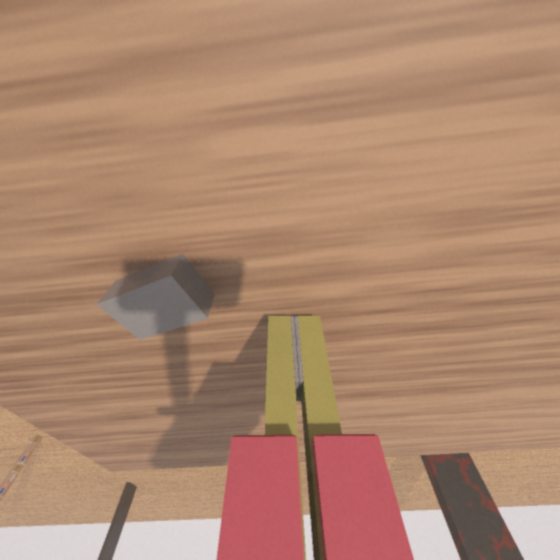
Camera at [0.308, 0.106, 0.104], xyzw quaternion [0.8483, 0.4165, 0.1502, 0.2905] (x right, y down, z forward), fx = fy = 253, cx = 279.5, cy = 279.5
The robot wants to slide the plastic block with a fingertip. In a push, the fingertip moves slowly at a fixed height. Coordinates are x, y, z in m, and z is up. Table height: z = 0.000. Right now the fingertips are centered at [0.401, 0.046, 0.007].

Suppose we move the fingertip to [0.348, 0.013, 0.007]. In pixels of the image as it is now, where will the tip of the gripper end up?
[179, 300]

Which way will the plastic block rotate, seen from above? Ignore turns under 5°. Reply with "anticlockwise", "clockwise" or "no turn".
anticlockwise
